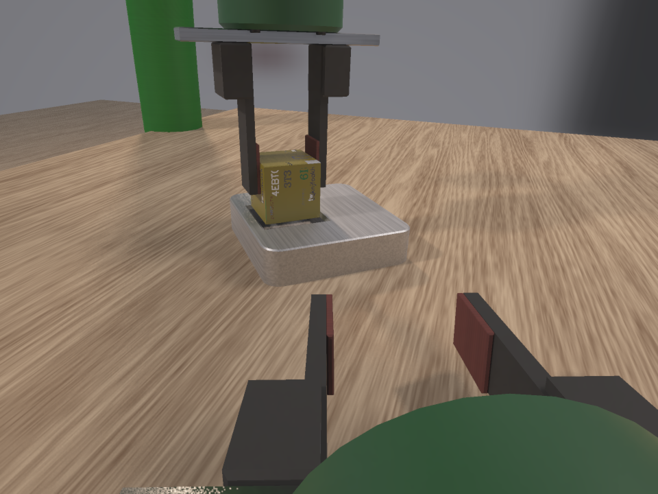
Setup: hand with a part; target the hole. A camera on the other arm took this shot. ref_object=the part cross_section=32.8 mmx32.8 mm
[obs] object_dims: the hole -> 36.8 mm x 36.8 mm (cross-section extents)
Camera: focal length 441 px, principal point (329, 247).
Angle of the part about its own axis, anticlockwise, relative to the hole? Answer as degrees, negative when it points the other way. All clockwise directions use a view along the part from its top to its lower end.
0
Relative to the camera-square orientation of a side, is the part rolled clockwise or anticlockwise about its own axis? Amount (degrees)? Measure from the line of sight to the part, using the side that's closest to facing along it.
18° anticlockwise
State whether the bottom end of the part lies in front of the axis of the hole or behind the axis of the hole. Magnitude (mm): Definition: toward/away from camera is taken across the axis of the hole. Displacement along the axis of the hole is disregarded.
1.4 mm behind
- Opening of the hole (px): (286, 212)
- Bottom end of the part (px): (284, 211)
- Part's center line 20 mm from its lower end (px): (284, 179)
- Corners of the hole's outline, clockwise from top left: (249, 206), (304, 200), (326, 219), (265, 228)
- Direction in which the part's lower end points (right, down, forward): [-0.03, 0.90, 0.43]
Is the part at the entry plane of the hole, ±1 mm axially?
Yes
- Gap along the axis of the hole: 0.2 mm
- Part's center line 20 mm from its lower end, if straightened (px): (284, 180)
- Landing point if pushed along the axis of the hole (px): (284, 212)
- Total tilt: 0°
